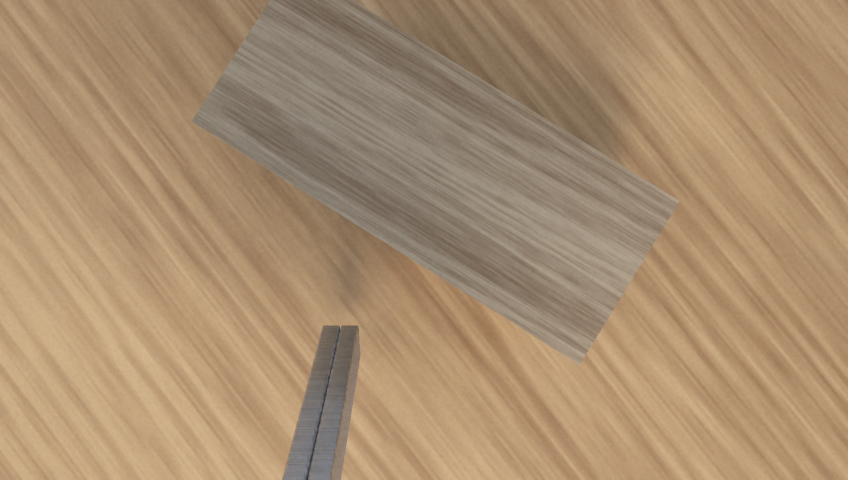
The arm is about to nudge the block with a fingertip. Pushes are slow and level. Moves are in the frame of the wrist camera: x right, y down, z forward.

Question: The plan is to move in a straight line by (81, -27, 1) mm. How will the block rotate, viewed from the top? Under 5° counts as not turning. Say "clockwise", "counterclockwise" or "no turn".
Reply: counterclockwise

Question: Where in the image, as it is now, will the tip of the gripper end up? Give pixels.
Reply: (629, 243)

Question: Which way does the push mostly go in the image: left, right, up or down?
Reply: right

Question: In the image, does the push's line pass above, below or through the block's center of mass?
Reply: Below it

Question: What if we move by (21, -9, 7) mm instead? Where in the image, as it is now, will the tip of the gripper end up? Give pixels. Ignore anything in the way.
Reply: (416, 305)

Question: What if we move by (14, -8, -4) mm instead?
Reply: (389, 313)
